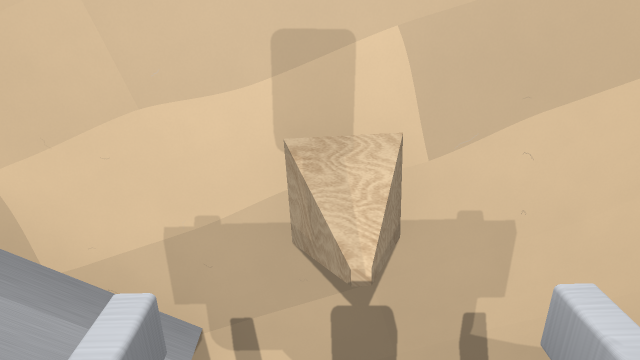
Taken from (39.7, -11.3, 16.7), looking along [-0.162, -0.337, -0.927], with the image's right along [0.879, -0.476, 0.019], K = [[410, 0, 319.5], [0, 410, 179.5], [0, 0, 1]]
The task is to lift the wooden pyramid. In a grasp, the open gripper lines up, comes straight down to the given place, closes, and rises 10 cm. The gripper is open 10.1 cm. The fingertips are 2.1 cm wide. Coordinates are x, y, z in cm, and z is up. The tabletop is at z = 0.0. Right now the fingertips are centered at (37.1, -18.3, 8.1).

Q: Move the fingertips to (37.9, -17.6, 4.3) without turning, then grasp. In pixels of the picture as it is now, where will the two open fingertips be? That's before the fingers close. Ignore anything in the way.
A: (206, 222) and (504, 216)

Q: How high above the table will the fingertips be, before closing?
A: 4.3 cm

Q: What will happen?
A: It's held firmly, and lifts cleanly.
